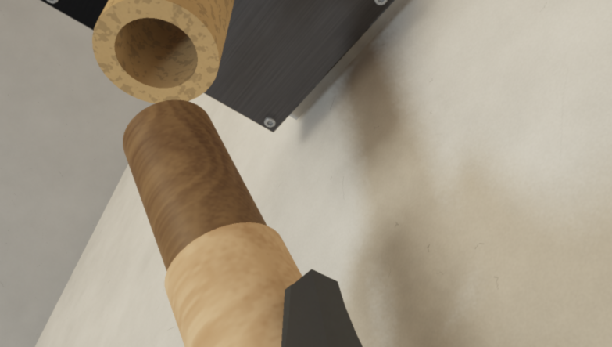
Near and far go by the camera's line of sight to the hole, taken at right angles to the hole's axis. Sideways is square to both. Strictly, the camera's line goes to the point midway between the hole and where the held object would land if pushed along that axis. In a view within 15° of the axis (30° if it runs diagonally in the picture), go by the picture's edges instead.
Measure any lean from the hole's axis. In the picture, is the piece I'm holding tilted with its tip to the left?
Yes
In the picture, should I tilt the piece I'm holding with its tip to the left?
No
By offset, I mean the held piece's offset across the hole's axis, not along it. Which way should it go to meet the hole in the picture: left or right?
Left
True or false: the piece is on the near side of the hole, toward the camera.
False
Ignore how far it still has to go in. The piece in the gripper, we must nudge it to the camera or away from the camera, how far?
To the camera, 1.9 mm.
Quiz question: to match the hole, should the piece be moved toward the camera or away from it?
Toward it
